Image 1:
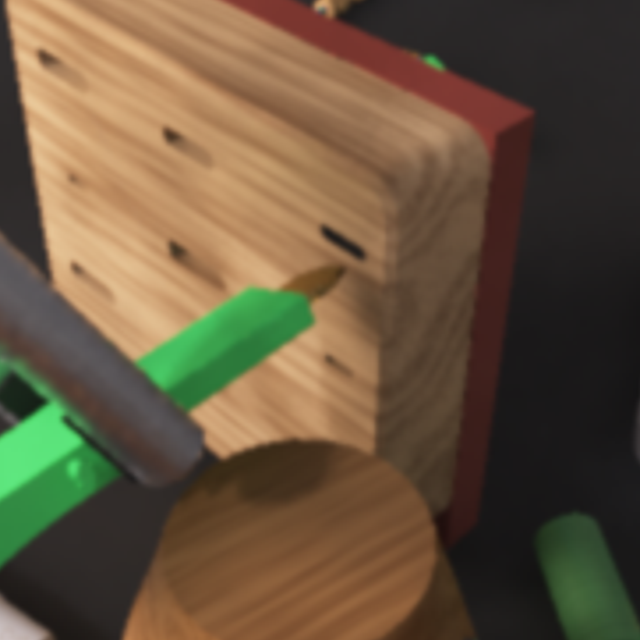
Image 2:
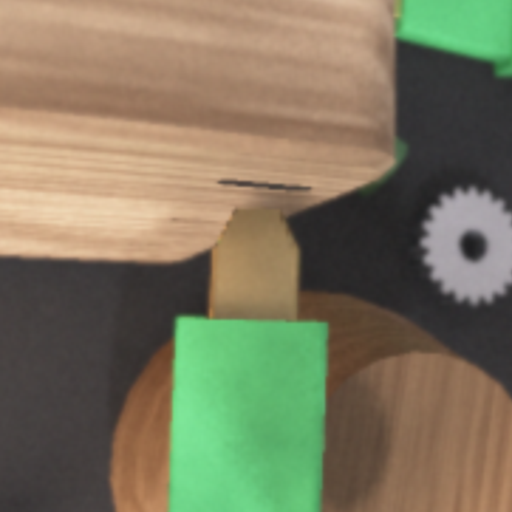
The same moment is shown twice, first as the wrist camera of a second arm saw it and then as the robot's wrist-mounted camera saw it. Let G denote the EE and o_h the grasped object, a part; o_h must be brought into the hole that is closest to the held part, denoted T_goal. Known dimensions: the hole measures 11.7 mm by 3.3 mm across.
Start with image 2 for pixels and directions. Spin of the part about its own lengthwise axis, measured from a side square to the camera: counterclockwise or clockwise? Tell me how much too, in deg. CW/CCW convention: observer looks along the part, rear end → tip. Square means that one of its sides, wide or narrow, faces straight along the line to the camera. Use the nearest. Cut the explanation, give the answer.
8 degrees counterclockwise
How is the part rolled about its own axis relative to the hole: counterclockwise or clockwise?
Counterclockwise
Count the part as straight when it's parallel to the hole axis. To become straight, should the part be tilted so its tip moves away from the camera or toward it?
It should be tilted so its tip moves away from the camera.
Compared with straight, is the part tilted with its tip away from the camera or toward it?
It's tilted with its tip toward the camera.
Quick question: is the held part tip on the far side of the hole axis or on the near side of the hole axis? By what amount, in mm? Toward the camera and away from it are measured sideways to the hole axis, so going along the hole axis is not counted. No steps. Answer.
4.2 mm to the far side
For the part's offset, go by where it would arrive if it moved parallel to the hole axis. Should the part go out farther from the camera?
No
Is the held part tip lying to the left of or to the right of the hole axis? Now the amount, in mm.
0.8 mm left
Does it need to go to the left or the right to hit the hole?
right
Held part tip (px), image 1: [336, 267]
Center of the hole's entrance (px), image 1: [342, 242]
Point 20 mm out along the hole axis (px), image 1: [259, 291]
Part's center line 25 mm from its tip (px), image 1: [230, 339]
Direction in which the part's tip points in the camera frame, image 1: [0.69, -0.47, 0.55]
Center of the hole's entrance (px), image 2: [265, 185]
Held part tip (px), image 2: [258, 208]
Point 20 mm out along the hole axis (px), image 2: [263, 356]
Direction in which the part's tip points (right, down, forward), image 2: [0.03, -1.00, 0.05]
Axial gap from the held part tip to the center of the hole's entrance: 2.1 mm
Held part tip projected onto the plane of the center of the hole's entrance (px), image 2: [258, 192]
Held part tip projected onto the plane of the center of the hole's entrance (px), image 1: [344, 263]
